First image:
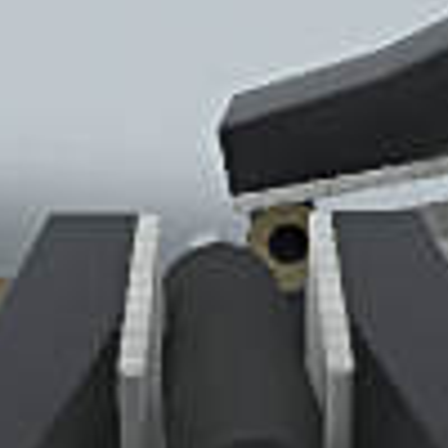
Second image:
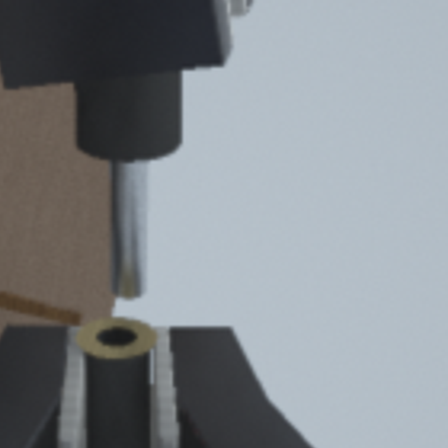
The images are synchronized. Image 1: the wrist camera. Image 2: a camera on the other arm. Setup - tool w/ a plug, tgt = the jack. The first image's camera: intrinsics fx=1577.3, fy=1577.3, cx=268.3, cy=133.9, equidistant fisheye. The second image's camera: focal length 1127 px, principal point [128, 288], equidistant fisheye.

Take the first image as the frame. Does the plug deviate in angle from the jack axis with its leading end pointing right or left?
left
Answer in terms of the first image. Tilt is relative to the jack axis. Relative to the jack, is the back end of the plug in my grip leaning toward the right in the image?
Yes
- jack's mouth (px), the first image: [288, 244]
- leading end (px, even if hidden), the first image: [209, 250]
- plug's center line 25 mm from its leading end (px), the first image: [224, 326]
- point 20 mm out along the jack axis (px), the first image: [301, 305]
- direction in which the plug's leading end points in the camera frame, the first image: [-0.08, -0.18, 0.98]
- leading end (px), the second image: [129, 294]
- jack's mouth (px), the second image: [116, 337]
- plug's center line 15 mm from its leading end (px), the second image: [128, 168]
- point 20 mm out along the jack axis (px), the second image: [114, 156]
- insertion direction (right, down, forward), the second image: [0.01, 0.89, 0.46]
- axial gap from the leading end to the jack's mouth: 1.0 mm
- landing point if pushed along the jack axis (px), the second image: [129, 302]
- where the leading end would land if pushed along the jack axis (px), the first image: [209, 247]
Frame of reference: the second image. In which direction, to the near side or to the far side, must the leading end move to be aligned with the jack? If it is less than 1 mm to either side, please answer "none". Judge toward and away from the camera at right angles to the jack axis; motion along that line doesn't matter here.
near side
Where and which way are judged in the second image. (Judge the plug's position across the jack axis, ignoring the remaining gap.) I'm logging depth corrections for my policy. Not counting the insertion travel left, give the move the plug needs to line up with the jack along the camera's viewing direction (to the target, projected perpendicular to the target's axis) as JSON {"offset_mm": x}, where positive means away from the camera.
{"offset_mm": -7.7}
